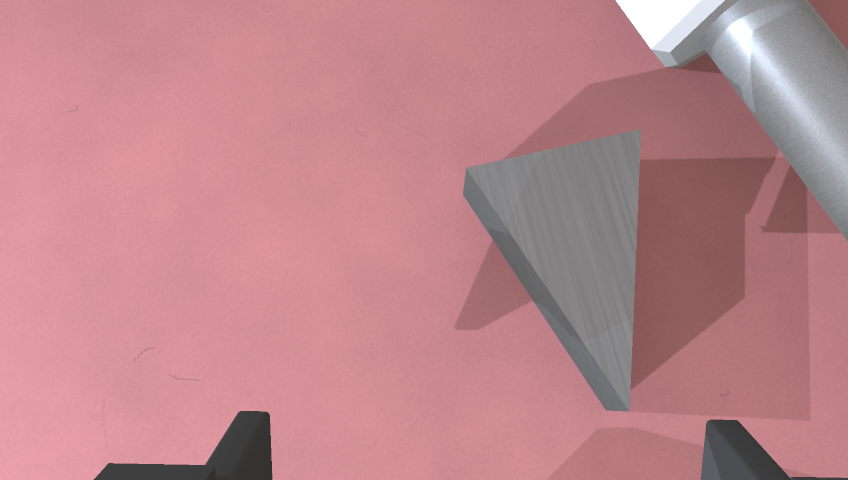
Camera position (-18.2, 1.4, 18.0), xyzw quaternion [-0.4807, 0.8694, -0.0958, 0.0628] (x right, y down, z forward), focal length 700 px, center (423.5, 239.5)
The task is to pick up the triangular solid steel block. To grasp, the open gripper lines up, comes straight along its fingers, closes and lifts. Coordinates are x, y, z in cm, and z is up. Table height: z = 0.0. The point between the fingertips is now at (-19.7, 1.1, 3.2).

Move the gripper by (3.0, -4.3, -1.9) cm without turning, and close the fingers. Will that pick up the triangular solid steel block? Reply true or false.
true
